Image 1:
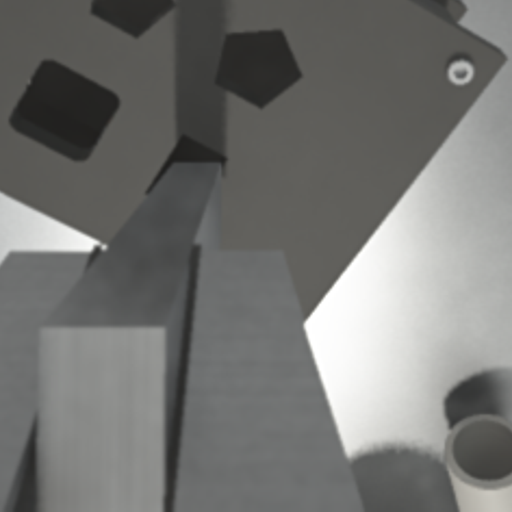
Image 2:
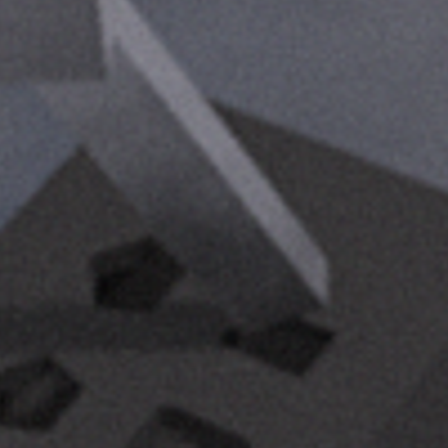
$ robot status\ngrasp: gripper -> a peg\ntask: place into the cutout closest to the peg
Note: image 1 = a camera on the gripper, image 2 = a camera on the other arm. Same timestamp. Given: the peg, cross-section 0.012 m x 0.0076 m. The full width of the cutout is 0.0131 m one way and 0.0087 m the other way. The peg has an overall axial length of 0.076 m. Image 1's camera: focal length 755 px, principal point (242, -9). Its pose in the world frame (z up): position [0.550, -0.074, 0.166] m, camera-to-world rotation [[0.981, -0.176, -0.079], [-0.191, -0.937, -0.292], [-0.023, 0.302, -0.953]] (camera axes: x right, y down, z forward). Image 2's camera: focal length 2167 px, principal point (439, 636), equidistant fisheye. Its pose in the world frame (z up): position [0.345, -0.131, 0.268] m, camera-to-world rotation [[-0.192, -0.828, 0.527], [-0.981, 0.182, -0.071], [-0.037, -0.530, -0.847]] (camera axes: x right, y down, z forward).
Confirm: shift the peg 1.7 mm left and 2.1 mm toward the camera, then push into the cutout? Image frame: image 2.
No. Tilt the peg's tail end 23 degrees right and 4 degrees toward the camera, pivoting on its leading end. Twist it 31 degrees clockwise, as seen from its tail end. Then make that move, and slide it straight in.
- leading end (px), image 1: (197, 200)
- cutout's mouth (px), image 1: (186, 176)
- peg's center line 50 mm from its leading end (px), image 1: (156, 298)
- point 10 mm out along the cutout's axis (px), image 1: (180, 211)
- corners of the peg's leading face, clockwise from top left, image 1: (174, 162), (221, 162), (221, 239), (173, 239)
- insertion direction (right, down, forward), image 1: [0.02, -0.30, 0.95]
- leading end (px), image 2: (285, 298)
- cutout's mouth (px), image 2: (277, 338)
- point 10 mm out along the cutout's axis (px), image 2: (269, 286)
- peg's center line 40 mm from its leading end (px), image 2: (120, 93)
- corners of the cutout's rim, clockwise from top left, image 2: (253, 297), (338, 333), (302, 380), (216, 342)
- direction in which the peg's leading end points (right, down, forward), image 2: [0.42, 0.48, 0.77]
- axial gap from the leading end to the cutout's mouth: 5.1 mm
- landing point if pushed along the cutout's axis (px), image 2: (288, 324)
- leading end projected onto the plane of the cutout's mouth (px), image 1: (200, 183)

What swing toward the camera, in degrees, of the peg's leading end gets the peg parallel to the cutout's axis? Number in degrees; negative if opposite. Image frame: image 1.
23

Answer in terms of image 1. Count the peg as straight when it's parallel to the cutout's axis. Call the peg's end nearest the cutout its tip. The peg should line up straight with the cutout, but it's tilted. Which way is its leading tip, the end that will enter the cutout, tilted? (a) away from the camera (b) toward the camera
a
